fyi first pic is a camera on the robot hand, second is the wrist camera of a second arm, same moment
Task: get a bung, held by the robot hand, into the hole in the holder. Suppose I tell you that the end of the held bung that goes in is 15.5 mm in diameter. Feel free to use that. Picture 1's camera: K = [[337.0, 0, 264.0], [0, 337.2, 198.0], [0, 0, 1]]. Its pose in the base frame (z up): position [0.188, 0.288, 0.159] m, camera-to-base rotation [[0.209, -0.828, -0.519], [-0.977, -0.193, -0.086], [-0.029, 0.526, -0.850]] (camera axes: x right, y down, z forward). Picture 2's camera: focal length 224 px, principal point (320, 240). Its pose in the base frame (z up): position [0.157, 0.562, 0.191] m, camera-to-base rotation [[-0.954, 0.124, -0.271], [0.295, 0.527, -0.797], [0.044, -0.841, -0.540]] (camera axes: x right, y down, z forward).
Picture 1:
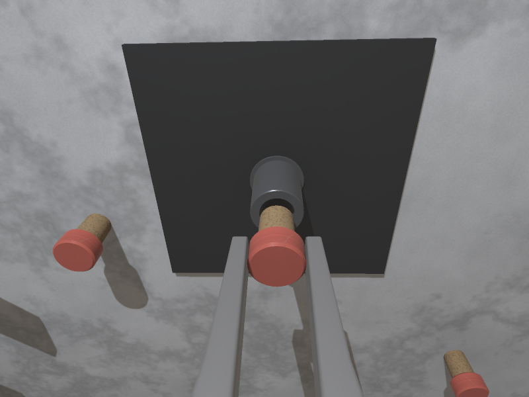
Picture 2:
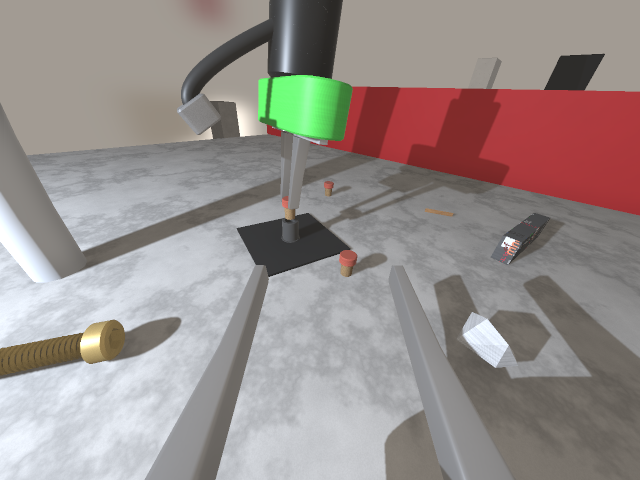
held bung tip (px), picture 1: (276, 219)
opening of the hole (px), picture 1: (276, 213)
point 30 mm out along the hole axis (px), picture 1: (277, 259)
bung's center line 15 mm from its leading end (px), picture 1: (276, 241)
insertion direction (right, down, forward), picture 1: [0.03, -0.53, 0.85]
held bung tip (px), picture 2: (290, 217)
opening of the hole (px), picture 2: (290, 220)
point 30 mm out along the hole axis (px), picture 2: (289, 201)
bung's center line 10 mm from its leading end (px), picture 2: (290, 211)
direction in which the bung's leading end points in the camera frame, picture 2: [-0.04, 0.84, 0.54]
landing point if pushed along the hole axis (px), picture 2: (290, 220)
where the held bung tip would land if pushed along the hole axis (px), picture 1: (276, 213)
